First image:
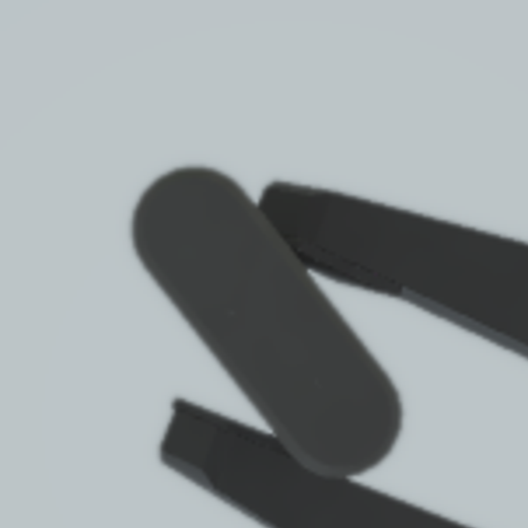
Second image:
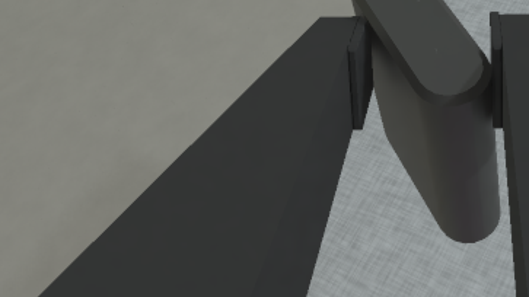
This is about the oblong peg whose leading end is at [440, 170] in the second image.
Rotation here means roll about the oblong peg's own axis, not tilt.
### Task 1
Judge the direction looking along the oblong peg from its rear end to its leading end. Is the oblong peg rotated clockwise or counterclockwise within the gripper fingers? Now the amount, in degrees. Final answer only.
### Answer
counterclockwise, 29.8°
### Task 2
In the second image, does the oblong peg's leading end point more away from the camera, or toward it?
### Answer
away
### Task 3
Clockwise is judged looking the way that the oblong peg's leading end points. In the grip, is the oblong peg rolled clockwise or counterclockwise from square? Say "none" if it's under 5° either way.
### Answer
counterclockwise
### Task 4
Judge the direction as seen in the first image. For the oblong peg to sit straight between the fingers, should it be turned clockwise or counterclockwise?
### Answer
counterclockwise
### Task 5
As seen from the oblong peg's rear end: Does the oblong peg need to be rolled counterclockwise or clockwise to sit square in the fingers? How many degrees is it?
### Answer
clockwise, 29.8°
